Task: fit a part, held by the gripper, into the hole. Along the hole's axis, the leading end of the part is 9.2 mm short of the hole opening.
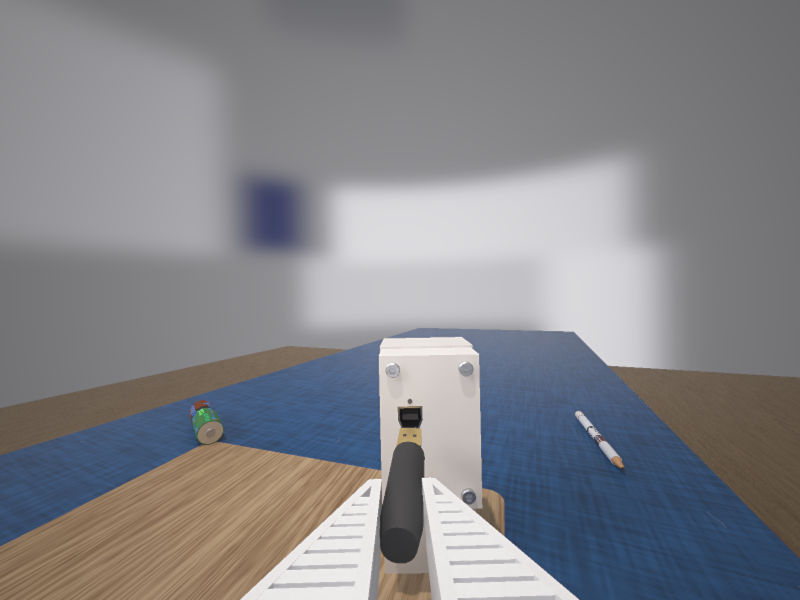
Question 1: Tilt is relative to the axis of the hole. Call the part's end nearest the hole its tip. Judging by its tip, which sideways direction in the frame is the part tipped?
Right

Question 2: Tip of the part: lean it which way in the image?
Left

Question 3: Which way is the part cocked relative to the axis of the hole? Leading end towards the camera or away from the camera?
towards

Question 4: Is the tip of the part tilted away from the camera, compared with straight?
No

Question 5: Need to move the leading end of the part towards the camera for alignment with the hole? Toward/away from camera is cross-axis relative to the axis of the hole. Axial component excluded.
yes

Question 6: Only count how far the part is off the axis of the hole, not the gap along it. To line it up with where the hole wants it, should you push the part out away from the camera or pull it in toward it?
Pull in
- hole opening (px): (410, 417)
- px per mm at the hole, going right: 2.5
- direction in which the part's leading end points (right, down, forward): [0.09, -0.04, 0.99]
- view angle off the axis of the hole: 22.0°
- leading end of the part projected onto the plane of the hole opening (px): (410, 426)
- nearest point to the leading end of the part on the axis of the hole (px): (410, 427)
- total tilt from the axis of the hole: 4.7°
